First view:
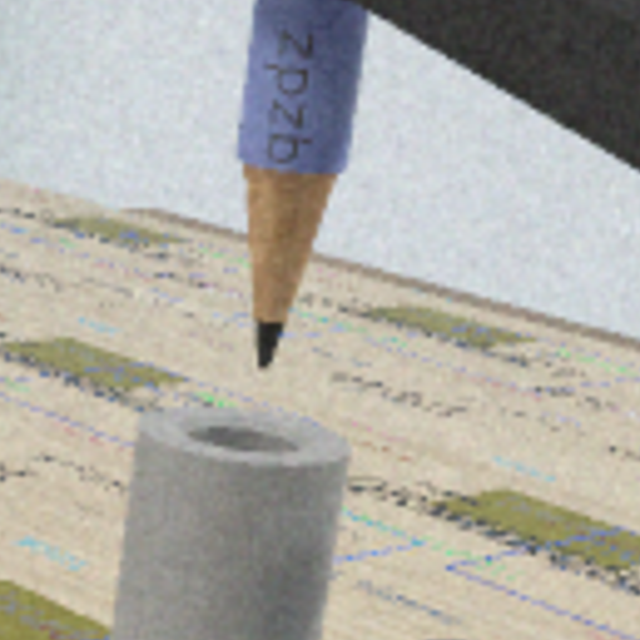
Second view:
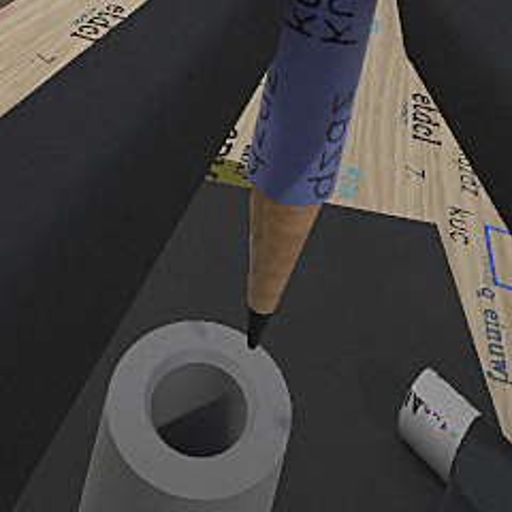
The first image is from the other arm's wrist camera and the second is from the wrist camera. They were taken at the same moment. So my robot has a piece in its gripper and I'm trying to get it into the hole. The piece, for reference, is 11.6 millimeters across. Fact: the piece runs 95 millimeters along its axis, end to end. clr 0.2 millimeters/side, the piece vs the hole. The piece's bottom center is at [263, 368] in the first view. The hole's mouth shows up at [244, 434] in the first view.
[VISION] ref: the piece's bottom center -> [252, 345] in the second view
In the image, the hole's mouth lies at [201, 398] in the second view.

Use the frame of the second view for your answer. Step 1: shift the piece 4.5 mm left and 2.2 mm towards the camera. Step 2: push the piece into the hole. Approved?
Yes. It's already straight, so go ahead.
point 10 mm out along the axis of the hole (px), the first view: [257, 340]
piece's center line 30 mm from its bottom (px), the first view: [302, 80]
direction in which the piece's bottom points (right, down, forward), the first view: [-0.08, 0.93, 0.36]
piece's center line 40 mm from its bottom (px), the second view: [323, 31]
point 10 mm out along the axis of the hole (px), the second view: [221, 318]
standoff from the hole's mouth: 6.1 mm
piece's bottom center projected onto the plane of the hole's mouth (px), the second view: [240, 393]
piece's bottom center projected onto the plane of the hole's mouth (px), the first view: [255, 424]
